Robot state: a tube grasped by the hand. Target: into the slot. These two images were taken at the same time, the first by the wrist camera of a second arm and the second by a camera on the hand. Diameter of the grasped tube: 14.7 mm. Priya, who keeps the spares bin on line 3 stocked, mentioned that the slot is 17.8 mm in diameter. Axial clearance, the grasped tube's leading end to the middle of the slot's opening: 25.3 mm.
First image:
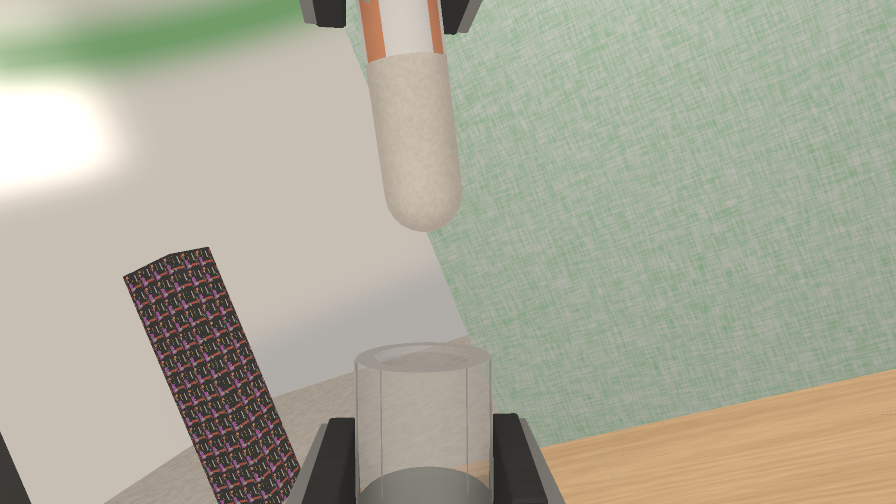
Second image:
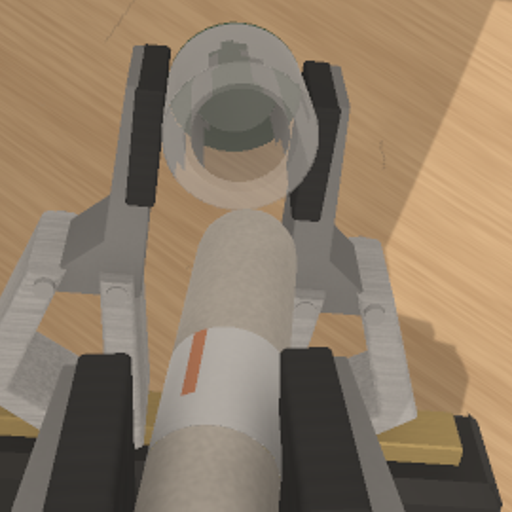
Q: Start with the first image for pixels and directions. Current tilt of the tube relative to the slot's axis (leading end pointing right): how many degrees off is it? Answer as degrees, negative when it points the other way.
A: 7

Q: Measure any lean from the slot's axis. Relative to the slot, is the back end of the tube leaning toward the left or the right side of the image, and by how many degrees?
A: Toward the left side, 7 degrees

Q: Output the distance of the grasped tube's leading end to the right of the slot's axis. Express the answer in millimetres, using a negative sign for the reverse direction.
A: 1.3

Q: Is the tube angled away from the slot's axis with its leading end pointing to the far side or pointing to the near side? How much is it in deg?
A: Far side, 9°

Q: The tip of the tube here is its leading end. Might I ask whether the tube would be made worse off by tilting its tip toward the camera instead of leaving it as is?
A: No

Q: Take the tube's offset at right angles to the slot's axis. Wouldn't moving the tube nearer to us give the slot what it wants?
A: No

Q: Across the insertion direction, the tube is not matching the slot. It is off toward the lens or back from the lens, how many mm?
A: Toward the lens, 5.7 mm.
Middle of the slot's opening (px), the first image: (423, 355)
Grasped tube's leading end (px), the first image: (428, 230)
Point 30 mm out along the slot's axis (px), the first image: (422, 208)
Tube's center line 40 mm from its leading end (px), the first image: (399, 9)
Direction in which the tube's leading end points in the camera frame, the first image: [0.12, 0.98, 0.18]
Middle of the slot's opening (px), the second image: (240, 138)
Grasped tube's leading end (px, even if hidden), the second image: (251, 231)
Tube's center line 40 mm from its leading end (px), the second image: (219, 432)
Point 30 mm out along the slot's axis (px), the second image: (249, 209)
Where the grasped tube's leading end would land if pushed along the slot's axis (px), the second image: (243, 169)
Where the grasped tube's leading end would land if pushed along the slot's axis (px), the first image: (430, 361)

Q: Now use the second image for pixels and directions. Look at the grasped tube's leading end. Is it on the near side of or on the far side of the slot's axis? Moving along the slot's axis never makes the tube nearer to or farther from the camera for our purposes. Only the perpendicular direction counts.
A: Far side

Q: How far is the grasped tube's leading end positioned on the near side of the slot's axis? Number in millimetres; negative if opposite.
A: -5.9
